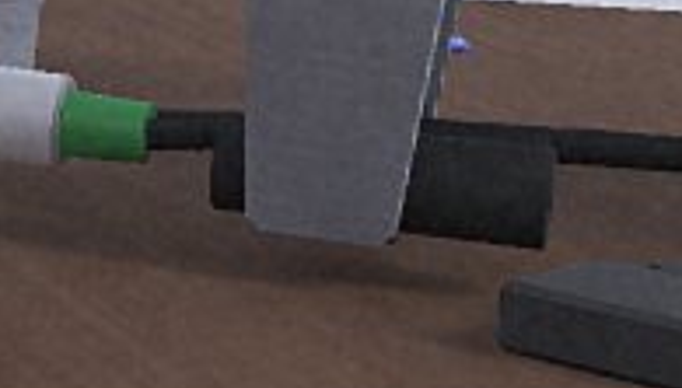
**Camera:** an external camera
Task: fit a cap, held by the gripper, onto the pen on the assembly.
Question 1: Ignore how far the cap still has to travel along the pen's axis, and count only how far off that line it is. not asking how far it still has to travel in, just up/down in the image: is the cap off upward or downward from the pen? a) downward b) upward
a

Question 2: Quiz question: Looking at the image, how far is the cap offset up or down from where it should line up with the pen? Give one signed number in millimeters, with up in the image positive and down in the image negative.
-2 mm
